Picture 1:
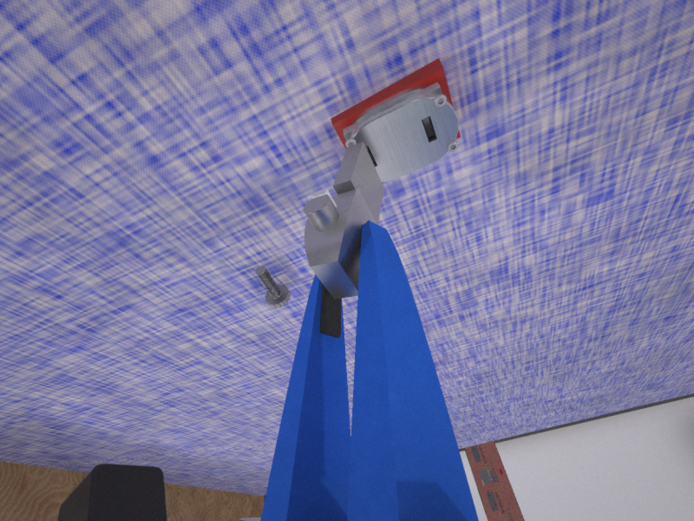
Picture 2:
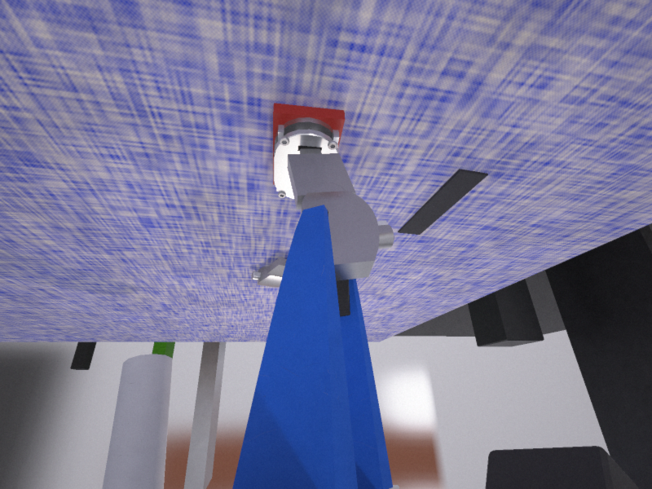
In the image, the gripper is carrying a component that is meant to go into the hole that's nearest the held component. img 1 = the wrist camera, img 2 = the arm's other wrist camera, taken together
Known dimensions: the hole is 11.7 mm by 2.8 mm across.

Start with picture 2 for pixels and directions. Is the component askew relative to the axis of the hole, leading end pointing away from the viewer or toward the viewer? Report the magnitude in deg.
11° away

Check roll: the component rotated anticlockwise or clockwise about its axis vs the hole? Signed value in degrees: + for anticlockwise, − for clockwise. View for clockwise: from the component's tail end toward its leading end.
0

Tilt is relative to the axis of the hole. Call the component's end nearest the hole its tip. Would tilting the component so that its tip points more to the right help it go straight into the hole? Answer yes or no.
yes

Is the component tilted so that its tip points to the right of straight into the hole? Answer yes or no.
no

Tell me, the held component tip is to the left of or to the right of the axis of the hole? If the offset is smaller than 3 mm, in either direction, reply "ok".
ok

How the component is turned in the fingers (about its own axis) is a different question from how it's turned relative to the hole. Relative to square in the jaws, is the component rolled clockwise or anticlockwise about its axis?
clockwise

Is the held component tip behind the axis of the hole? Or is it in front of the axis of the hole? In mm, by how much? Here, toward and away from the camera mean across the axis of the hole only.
0 mm
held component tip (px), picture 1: (369, 159)
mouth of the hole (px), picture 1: (369, 157)
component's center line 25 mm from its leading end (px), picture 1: (361, 187)
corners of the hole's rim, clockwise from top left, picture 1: (361, 149), (367, 147), (376, 165), (371, 167)
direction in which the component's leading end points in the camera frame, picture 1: [0.18, -0.72, 0.67]
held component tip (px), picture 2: (309, 150)
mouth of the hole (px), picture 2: (309, 149)
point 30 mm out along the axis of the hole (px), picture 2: (310, 193)
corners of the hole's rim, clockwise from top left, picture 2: (299, 146), (320, 148), (320, 152), (298, 150)
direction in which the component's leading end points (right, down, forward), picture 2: [-0.22, -0.75, 0.63]
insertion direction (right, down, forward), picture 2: [-0.04, -0.87, 0.49]
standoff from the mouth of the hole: 1 mm
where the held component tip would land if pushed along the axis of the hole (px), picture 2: (309, 149)
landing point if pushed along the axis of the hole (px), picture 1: (369, 157)

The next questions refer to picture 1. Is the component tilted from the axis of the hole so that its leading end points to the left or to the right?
right

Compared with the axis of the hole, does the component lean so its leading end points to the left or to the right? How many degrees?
13° right
